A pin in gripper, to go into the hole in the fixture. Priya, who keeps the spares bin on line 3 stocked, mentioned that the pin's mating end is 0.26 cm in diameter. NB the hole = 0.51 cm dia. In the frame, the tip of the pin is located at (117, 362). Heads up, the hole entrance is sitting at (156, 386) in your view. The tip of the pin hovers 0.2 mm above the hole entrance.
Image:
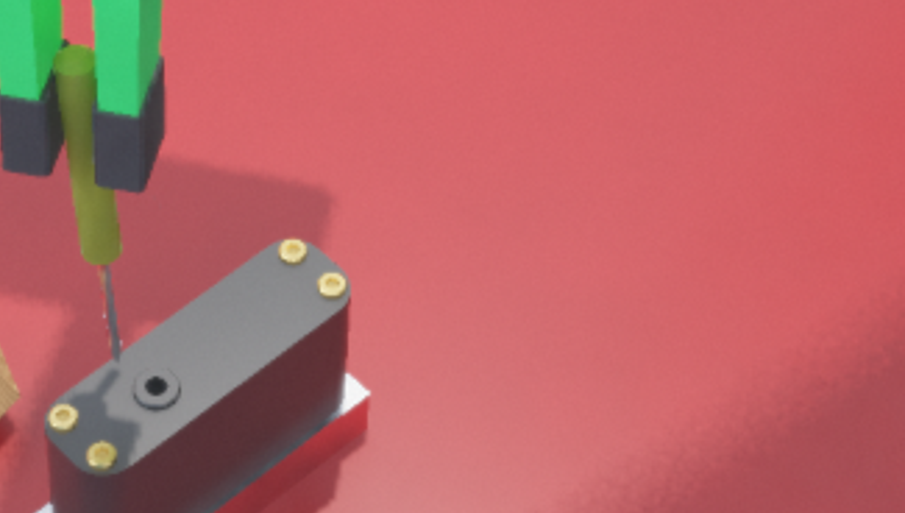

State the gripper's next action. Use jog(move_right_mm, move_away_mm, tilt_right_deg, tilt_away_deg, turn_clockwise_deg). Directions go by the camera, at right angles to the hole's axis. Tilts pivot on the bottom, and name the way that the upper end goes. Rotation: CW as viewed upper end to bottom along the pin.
jog(8.4, -6.6, 3, -3, 0)
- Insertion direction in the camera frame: [0.03, 0.68, 0.73]
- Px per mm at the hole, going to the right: 4.5
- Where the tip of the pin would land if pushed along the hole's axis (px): (117, 363)
